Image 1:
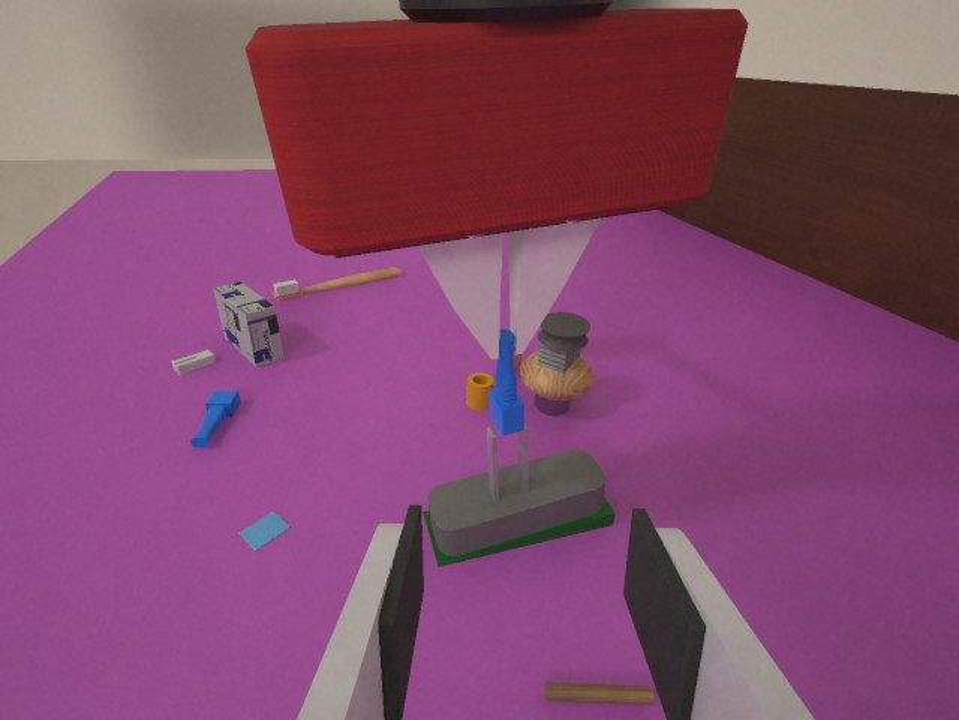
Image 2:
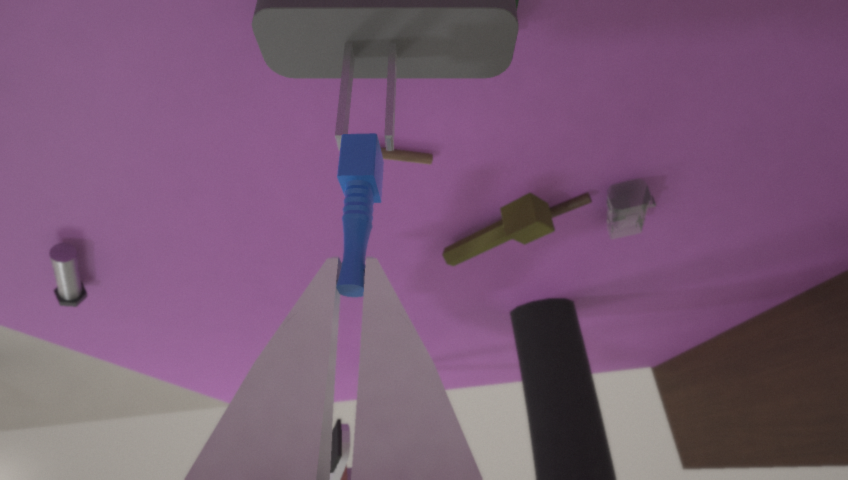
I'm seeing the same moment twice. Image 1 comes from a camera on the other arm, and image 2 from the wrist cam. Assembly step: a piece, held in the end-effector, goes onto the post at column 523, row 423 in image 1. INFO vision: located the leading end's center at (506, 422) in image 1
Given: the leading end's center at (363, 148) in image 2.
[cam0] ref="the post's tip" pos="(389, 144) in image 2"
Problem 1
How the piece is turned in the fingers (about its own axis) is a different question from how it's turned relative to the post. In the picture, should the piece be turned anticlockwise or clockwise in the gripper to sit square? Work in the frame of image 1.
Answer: clockwise

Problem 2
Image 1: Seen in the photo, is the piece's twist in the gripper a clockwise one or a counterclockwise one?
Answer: It's a counterclockwise twist.
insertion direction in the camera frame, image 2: [0.00, -0.89, 0.45]
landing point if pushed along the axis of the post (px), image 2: (364, 143)
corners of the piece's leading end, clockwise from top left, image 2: (341, 133), (377, 132), (384, 163), (351, 163)

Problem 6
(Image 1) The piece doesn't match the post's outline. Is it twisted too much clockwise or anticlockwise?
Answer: anticlockwise

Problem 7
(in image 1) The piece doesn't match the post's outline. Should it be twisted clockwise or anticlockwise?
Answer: clockwise
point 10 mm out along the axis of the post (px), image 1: (523, 406)
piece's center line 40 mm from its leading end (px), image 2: (353, 264)
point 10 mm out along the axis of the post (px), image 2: (388, 170)

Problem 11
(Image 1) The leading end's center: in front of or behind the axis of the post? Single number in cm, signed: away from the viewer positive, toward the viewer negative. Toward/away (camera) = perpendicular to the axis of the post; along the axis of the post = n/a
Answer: -0.2

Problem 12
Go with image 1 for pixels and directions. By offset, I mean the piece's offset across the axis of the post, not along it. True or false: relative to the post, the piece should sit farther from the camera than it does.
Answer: True
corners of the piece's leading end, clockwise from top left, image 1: (489, 415), (510, 409), (524, 430), (502, 437)
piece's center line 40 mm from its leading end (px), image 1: (504, 351)
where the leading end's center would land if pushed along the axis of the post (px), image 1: (506, 426)
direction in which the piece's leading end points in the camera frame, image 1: [0.05, 0.82, 0.57]

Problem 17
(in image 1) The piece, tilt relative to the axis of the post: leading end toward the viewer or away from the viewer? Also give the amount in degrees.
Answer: away, 1°

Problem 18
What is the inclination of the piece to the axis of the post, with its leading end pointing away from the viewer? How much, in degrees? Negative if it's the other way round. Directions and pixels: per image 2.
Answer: -1

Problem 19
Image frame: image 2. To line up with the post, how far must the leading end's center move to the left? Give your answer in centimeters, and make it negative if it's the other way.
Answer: -0.8

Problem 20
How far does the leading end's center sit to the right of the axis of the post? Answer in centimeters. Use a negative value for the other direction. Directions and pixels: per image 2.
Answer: -0.8
